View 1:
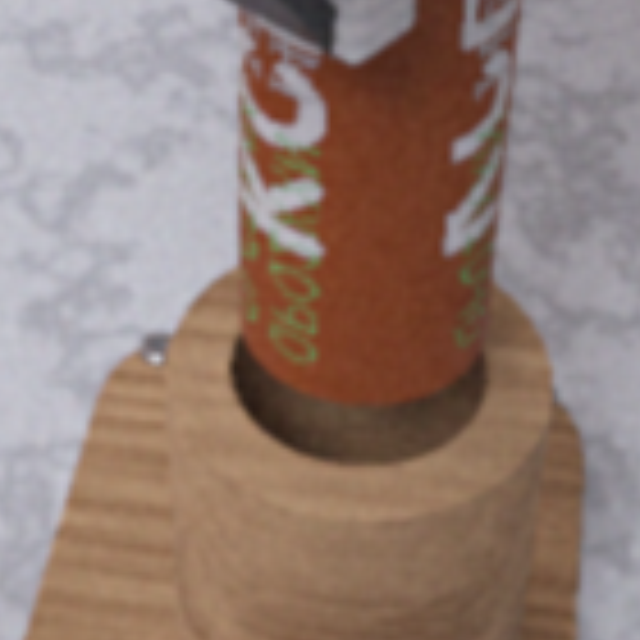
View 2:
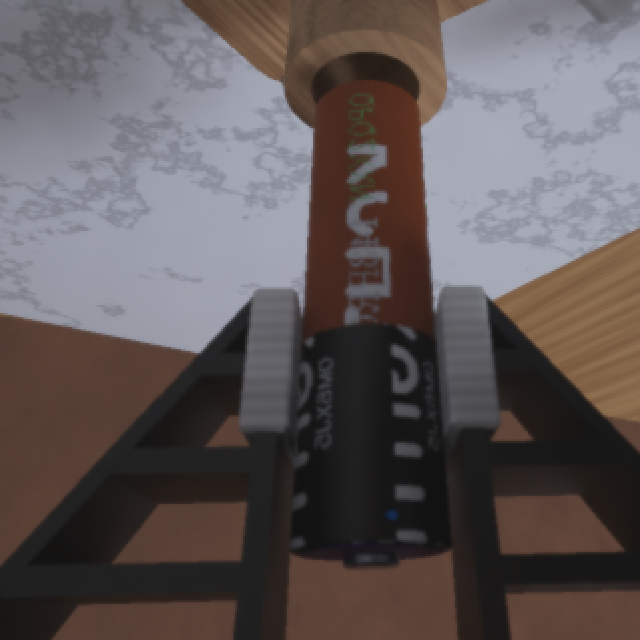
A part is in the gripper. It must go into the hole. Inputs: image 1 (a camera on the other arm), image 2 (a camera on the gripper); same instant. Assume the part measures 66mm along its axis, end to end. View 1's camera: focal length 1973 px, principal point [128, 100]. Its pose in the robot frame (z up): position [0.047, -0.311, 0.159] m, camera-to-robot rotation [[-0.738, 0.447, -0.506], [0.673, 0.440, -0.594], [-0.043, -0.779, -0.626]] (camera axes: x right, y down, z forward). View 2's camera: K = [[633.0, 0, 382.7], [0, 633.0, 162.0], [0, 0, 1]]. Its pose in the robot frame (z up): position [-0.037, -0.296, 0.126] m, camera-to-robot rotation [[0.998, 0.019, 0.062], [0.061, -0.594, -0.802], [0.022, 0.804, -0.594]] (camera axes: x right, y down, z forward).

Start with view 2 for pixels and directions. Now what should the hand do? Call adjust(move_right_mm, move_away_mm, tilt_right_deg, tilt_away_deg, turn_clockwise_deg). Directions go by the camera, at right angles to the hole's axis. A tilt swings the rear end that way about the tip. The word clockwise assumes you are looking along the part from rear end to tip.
adjust(-0.3, 0.4, 0, 0, 0)
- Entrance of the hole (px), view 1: [357, 367]
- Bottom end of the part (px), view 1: [362, 316]
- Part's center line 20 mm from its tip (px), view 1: [372, 108]
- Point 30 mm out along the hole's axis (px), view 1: [371, 56]
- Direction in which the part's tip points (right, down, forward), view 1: [0.04, 0.78, 0.63]
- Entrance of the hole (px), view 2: [365, 92]
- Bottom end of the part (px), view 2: [367, 115]
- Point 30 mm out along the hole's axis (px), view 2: [366, 238]
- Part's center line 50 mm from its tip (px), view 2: [370, 415]
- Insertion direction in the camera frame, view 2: [-0.02, -0.80, 0.59]
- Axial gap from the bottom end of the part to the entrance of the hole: 6.0 mm
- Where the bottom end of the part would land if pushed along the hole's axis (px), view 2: [367, 90]
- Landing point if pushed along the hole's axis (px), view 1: [359, 372]
